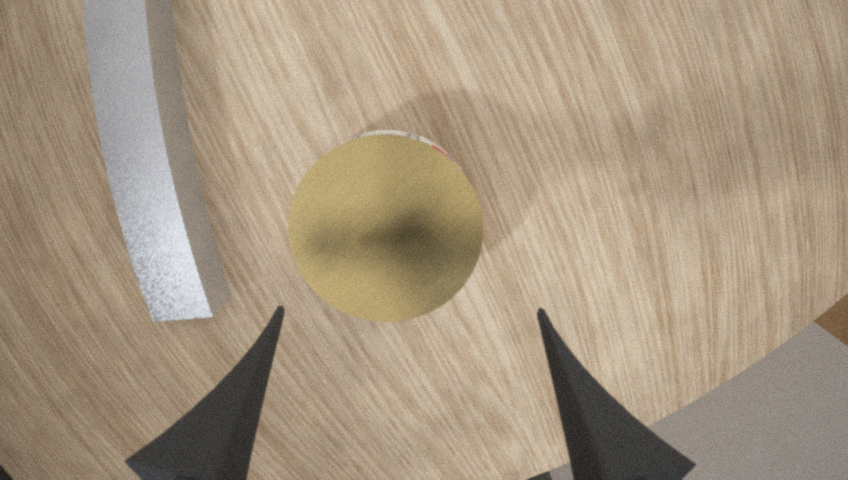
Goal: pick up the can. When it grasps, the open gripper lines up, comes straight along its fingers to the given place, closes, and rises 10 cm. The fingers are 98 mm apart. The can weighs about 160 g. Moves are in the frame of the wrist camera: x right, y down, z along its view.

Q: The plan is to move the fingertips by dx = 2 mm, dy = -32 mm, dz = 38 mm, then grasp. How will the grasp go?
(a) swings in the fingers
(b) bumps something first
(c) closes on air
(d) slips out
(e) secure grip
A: b

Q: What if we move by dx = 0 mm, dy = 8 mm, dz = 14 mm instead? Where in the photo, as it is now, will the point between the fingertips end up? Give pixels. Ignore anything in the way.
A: (411, 326)

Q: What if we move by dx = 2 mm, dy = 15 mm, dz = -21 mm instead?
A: (415, 368)
